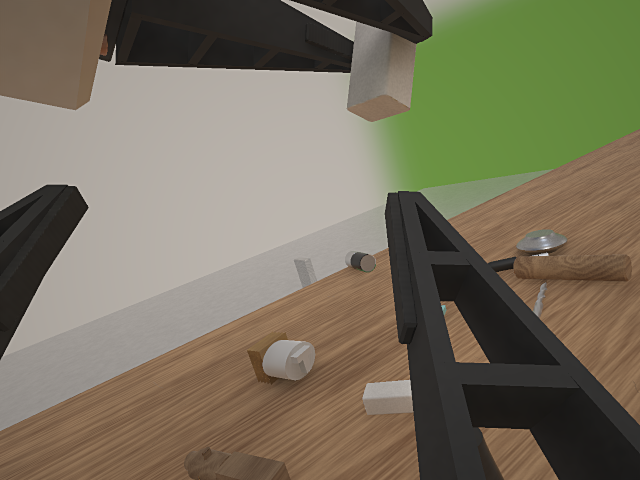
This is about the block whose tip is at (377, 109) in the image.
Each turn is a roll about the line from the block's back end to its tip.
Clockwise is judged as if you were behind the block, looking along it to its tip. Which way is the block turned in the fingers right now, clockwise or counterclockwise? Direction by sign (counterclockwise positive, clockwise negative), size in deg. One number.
7
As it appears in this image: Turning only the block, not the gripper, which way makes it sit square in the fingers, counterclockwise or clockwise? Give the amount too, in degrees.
7° counterclockwise
